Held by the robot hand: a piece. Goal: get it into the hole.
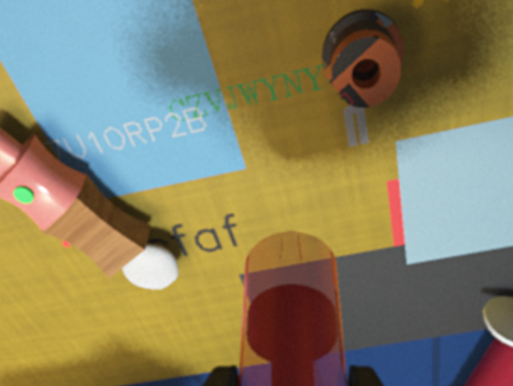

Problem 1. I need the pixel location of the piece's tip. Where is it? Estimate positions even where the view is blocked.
(290, 237)

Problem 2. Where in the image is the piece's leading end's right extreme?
(298, 236)

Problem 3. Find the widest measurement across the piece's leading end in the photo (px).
17 px

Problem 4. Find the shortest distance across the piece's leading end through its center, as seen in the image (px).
13 px

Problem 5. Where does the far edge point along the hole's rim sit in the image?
(366, 88)

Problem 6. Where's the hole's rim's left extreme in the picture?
(351, 76)

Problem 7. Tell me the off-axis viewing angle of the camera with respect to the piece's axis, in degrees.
38 degrees

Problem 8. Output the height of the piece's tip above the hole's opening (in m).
0.0287 m

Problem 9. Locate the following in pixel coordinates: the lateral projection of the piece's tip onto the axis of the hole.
(378, 134)

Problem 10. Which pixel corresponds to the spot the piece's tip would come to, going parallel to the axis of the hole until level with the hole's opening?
(289, 173)

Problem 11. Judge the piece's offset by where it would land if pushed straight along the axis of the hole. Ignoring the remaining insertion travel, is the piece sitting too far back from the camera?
Yes.

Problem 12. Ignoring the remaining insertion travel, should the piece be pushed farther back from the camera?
No.

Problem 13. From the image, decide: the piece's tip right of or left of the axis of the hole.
Left

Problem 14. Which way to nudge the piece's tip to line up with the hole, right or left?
Right
